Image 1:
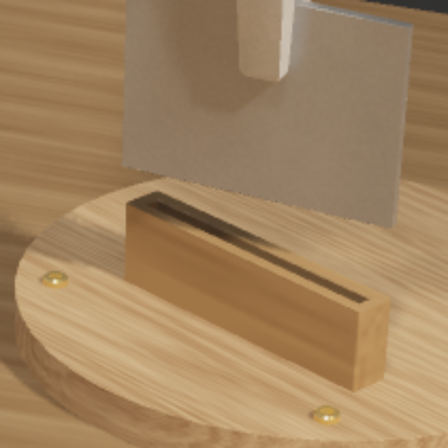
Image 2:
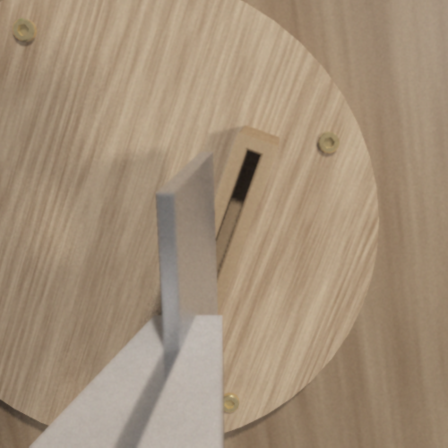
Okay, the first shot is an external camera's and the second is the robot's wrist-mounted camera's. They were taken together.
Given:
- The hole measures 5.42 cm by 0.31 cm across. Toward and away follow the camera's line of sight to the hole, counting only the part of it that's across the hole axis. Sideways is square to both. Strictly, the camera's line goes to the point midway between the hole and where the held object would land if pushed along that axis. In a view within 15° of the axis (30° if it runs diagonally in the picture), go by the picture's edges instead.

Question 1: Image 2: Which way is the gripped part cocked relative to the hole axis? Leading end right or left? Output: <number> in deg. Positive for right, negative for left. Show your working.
Leading end at [211, 287]
10 mm back along its center line: [203, 307]
If it were straight, that would be at [203, 307]
The difference has a component of 0.0 px left
At about 5.57 px/mm, that's 0.0 / 5.57 = 0.0 mm
Its back end leans asin(0.0 / 10) = 0° that way
Answer: 0

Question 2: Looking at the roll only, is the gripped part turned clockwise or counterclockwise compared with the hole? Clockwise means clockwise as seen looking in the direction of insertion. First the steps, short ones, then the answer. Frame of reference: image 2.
Across its leading end, its midline runs from [205, 287] to [217, 287]
Matched to the hole, that would run from [205, 285] to [216, 289]
So it's rolled about 20° counterclockwise
Answer: Counterclockwise

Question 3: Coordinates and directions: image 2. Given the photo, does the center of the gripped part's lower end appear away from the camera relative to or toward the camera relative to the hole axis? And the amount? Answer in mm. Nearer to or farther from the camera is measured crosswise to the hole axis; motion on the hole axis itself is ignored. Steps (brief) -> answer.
Image 2: leading end at [211, 287], hole at [211, 270]
Image 1: leading end at [257, 195], hole at [255, 249]
Let g be the gap along the axis, d the offset away from image 2's camera, and s the offset to the right in image 2
s ≈ 1.1 mm
In image 2 it looks 3.1 mm out along the axis: 0.34 g + 0.94 d - 0.01 s = 3.1
In image 1 it looks 9.8 mm out along the axis: 0.9 g + 0.3 d - 0.32 s = 9.8
Solving: g = 11.6 mm, d = -0.9 mm
Answer: Toward, 0.9 mm

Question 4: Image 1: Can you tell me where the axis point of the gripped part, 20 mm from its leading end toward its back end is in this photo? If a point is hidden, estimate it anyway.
[263, 93]

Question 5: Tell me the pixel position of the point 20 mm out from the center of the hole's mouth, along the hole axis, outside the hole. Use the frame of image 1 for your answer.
[260, 150]

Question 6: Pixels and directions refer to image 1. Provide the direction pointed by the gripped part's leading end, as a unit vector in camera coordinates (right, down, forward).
[-0.09, 0.85, 0.51]

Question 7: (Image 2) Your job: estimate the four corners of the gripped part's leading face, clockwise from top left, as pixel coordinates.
[200, 151], [213, 151], [220, 411], [209, 411]

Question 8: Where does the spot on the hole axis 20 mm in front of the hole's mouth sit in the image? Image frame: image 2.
[197, 306]

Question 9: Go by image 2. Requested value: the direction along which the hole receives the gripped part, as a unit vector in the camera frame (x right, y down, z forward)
[0.00, -0.22, 0.98]

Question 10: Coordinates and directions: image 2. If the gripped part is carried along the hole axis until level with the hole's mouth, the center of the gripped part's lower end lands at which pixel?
[218, 268]

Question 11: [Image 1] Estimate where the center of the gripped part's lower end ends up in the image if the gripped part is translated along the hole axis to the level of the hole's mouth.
[254, 252]

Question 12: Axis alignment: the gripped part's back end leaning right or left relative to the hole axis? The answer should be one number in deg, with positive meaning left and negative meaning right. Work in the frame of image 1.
0
